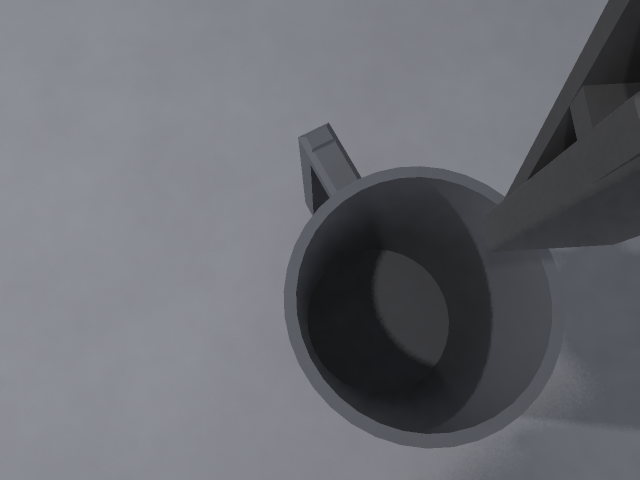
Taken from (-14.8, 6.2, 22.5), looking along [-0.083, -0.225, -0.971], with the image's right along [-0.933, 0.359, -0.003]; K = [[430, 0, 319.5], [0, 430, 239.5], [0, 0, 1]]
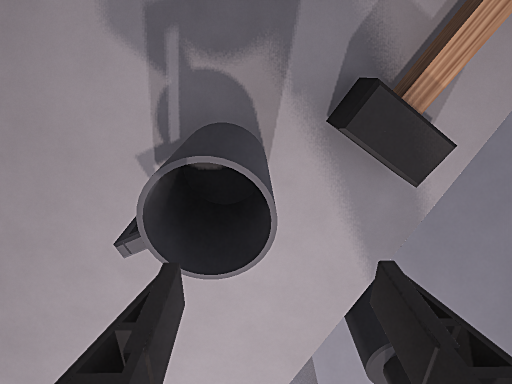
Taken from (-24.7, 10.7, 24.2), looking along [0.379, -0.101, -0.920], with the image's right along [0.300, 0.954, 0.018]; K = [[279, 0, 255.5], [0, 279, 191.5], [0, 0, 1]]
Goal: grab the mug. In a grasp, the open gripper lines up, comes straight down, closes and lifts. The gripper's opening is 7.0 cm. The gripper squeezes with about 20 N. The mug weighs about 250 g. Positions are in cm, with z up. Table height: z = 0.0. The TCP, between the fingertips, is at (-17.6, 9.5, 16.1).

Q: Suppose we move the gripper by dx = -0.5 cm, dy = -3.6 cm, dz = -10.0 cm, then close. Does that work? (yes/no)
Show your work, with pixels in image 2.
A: Open fingertips: (164, 192) and (264, 191)
Their height above the table: 6.1 cm
Way in: a finger hits the mug at (269, 236).
Answer: no

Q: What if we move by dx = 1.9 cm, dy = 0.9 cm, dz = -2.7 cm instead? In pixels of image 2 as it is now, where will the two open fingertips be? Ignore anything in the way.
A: (230, 269) and (375, 268)

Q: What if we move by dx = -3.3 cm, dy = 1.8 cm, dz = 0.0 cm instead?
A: (193, 191) and (414, 190)
